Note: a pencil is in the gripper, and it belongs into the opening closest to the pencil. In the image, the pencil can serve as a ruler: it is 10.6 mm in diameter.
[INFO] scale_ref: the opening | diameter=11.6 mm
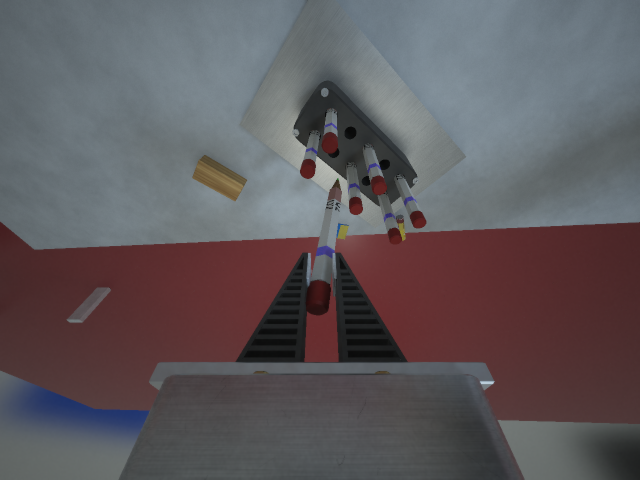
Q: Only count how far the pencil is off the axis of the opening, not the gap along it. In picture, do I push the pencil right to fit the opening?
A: No

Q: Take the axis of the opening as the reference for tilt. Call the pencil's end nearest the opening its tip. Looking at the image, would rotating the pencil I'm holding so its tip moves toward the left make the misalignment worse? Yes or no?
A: No

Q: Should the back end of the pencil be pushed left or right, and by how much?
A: Right, 5°
